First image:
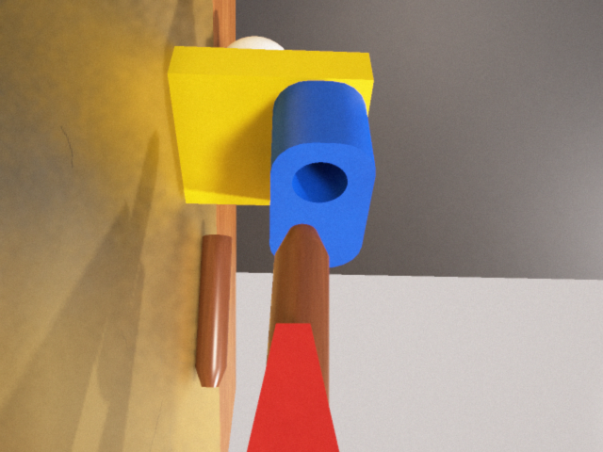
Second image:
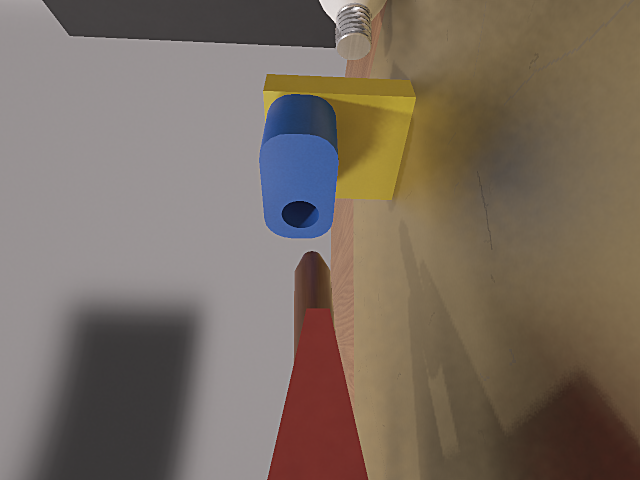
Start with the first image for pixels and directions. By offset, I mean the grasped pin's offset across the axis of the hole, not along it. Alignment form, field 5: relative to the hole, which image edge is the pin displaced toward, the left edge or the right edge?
Left edge

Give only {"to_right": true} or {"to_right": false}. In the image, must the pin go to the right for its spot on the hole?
{"to_right": true}

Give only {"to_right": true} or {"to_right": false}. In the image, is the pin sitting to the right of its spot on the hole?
{"to_right": false}

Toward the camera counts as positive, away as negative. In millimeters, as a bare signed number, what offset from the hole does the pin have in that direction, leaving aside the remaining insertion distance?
2.6

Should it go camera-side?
No.

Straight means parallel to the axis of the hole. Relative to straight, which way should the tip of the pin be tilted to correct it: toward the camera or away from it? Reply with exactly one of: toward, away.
away

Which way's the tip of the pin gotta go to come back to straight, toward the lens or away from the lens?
Away

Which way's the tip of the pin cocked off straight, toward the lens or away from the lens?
Toward

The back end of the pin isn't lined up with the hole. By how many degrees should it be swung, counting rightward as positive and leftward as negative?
+2.8°

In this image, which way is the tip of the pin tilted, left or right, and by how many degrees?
Right, 2.8 degrees
